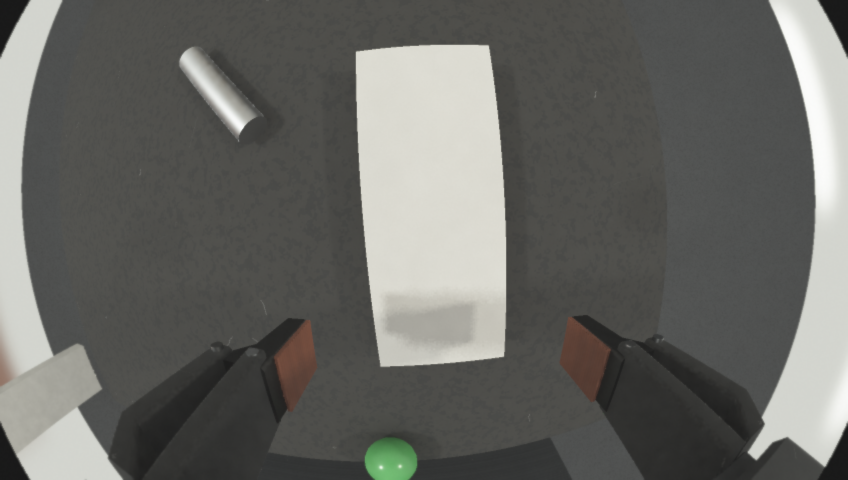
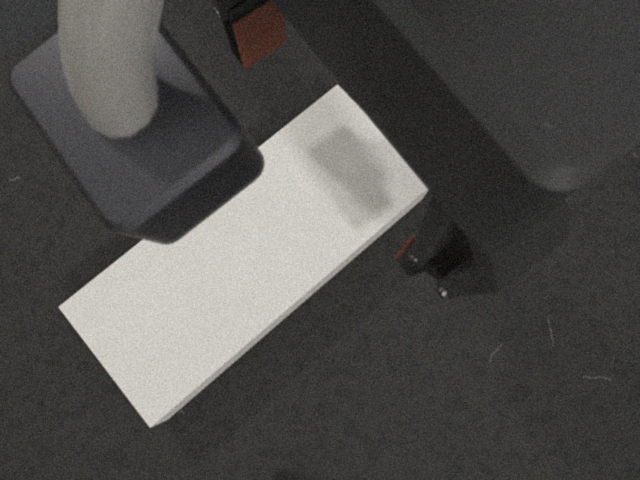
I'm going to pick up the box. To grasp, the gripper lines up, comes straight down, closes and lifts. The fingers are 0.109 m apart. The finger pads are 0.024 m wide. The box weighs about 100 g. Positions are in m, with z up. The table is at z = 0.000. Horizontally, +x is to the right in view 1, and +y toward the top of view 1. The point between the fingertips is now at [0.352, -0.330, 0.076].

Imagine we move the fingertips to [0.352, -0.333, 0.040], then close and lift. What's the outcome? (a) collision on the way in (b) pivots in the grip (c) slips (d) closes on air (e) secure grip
d

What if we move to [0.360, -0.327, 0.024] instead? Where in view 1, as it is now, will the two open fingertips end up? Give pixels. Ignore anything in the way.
[354, 297] and [536, 295]

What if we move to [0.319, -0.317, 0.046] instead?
[273, 289] and [479, 294]
